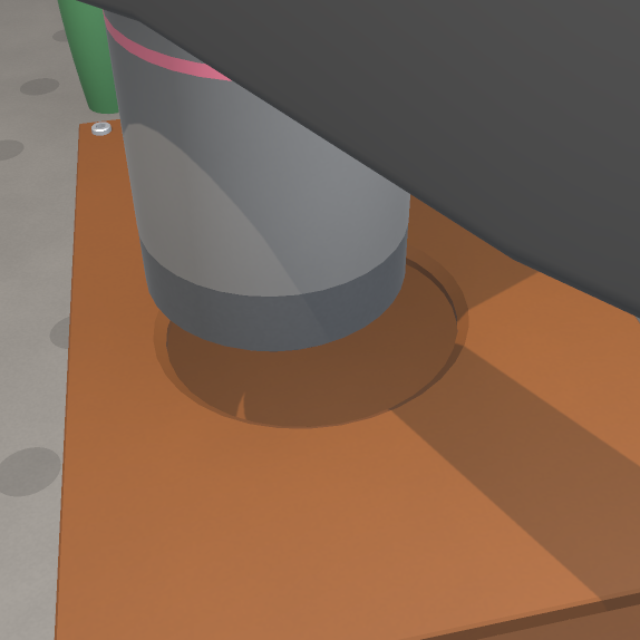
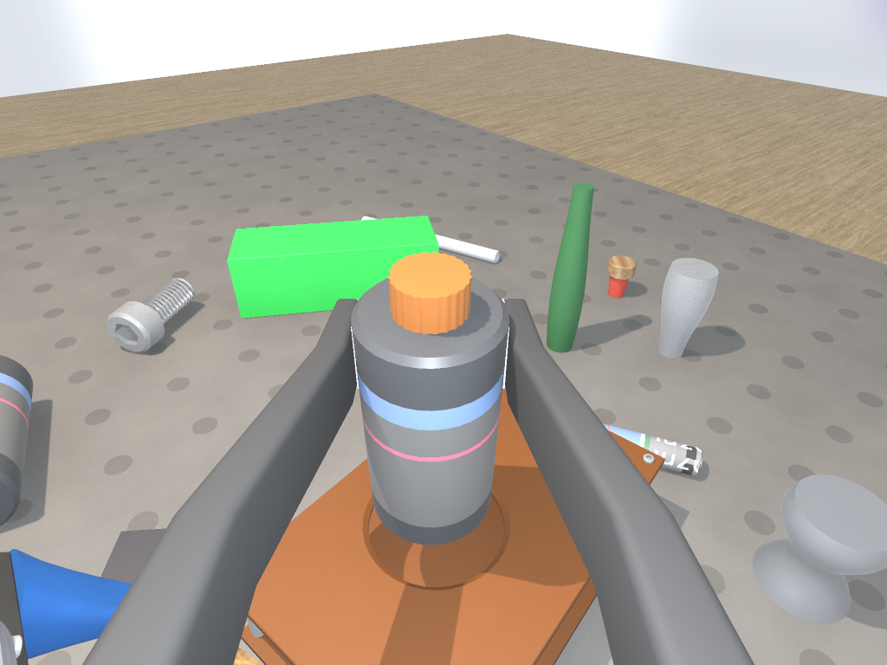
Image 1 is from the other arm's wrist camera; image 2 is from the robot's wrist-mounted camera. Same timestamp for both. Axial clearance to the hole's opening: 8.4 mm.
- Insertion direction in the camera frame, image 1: [0.02, 0.78, 0.62]
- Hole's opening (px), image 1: (312, 315)
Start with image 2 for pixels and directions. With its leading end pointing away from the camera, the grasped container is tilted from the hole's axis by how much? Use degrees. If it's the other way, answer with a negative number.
4
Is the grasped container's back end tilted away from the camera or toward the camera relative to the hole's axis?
Toward
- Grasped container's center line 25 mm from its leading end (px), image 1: (272, 150)
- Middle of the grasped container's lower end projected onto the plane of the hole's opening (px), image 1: (281, 308)
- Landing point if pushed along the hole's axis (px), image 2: (432, 507)
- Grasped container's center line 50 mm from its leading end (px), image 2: (431, 403)
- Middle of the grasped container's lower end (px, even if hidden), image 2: (431, 493)
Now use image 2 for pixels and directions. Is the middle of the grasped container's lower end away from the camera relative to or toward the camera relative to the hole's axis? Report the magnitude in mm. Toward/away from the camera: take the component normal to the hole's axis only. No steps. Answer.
Away, 6 mm
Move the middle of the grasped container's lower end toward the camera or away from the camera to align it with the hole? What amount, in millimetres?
Toward, 6 mm
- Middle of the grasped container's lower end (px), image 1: (277, 271)
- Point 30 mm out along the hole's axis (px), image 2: (436, 467)
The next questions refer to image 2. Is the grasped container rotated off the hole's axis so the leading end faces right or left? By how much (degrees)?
0°
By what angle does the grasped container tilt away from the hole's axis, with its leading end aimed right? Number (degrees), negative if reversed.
0
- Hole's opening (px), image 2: (436, 519)
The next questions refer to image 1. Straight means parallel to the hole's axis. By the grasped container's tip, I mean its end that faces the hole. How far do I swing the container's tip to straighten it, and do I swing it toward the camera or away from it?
3°, toward the camera
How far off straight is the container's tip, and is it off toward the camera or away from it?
3°, away from the camera
